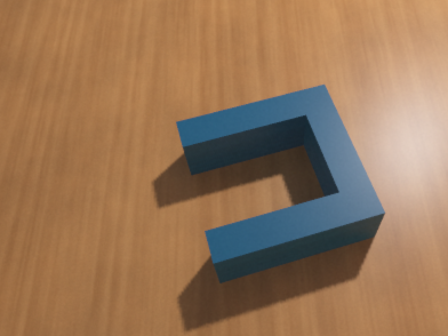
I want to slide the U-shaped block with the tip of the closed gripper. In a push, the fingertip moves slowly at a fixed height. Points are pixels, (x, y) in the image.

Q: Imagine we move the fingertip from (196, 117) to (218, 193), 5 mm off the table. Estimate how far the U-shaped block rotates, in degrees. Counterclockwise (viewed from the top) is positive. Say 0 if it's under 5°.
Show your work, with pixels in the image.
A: In the image, it goes mostly down.
The center of mass is at (288, 175). Projected to the push's height, it's at (288, 184).
The push's line passes left of the center of mass.
Pushing down, left of the center of mass, turns it counterclockwise.
Answer: 33
